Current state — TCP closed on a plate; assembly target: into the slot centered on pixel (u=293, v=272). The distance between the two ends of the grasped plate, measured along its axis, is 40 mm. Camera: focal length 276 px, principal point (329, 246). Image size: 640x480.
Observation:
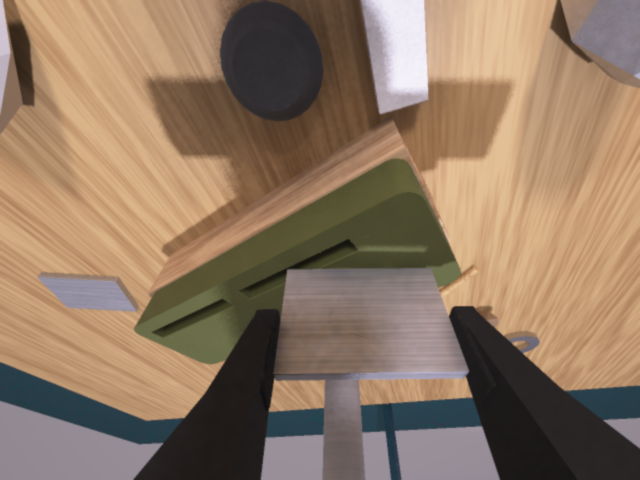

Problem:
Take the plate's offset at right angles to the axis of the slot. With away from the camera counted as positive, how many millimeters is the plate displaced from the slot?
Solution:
-6 mm
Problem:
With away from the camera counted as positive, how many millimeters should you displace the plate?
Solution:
6 mm
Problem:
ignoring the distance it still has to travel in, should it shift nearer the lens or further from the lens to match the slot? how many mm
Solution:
further from the lens, 6 mm
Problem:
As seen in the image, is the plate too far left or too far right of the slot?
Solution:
Too far right
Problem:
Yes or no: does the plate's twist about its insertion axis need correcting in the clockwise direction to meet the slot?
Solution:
No
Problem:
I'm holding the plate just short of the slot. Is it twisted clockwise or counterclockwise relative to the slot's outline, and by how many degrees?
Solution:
Clockwise, 34 degrees.
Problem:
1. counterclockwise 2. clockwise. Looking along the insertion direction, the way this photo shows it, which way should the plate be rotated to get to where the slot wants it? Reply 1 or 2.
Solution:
1
